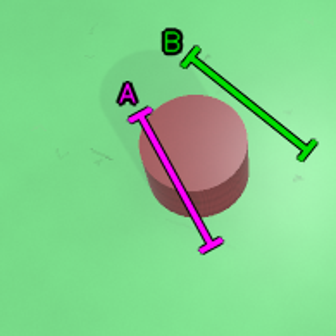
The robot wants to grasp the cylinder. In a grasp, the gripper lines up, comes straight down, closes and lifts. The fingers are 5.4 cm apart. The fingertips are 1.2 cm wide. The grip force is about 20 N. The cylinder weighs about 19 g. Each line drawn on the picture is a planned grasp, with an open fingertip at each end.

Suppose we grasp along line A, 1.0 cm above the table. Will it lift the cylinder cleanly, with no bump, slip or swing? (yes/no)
yes
